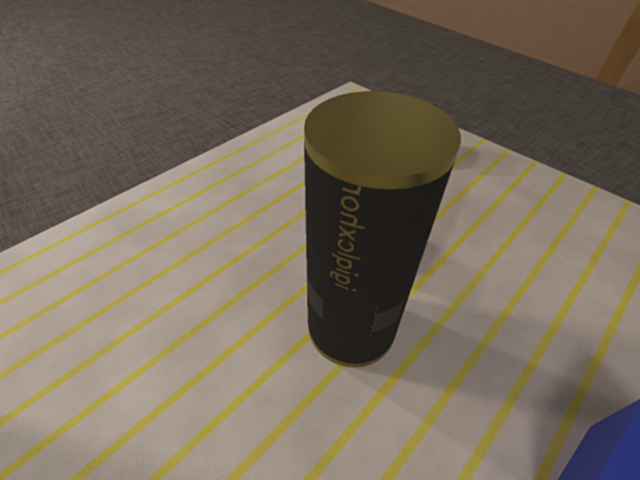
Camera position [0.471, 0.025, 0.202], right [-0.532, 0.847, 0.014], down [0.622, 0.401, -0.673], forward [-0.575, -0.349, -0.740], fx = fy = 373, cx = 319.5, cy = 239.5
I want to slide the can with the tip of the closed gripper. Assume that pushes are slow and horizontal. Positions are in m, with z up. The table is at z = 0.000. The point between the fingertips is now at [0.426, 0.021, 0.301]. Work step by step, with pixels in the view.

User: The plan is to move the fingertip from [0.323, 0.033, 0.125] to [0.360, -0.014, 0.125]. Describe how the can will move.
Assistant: Center of mass: [362, 254]
Path: [546, 141] to [388, 149]
The push is 0.125 m up, and the edge of the base is 0.026 m past the center of mass.
Tipping takes table friction over about 0.2, and most tables have more.
Answer: It starts to tip over.
